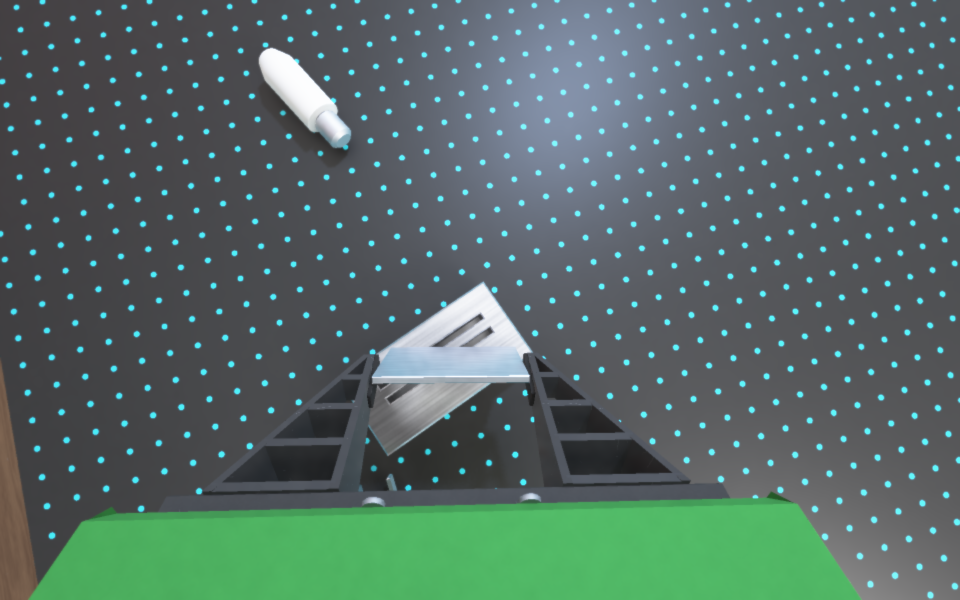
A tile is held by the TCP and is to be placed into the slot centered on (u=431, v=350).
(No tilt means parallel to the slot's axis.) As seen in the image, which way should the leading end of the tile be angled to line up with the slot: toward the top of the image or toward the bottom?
bottom

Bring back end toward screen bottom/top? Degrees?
Toward screen top, 15.4°

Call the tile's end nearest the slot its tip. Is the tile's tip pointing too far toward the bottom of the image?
No

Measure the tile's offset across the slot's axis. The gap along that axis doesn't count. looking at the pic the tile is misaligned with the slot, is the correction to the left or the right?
to the left

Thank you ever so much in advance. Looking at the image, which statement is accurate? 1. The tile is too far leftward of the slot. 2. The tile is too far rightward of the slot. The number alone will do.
2

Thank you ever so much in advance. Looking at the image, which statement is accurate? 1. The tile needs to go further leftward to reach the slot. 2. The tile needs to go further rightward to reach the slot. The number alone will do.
1

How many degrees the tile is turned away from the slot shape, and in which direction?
34.1° clockwise

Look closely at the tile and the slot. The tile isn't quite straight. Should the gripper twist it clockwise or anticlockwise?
anticlockwise

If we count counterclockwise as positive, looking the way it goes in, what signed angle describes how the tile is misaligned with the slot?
-34.1°
